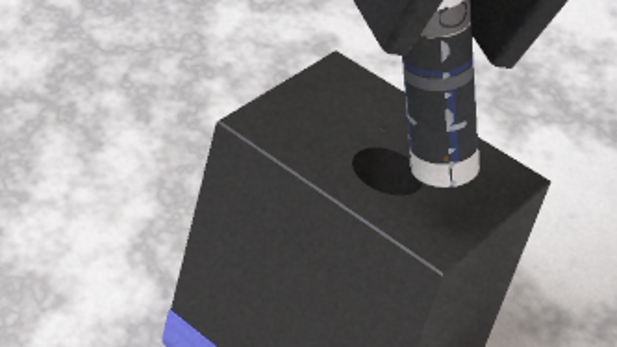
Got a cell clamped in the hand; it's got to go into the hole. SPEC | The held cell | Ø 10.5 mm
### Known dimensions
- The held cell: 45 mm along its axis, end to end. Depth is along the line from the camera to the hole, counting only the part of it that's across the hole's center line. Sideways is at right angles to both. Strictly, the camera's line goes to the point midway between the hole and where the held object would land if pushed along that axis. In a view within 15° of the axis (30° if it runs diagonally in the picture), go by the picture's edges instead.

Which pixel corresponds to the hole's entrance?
x=387, y=171

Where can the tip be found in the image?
x=445, y=168

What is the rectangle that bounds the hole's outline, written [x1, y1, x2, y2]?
[352, 147, 423, 195]

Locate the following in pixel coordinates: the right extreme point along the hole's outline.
x=422, y=184

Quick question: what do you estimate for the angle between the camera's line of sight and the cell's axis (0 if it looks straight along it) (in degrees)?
54

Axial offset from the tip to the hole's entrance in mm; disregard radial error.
12.3 mm

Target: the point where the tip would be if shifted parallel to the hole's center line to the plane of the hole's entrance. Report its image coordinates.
x=424, y=227

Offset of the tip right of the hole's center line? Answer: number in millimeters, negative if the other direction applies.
+8.4

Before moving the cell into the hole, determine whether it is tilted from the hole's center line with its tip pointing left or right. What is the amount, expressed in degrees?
18° right

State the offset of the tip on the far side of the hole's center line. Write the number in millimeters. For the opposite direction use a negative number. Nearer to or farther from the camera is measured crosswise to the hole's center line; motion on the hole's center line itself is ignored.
-10.7

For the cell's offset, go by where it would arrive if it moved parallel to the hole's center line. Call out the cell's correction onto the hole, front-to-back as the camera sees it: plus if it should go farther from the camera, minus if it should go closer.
+10.7 mm
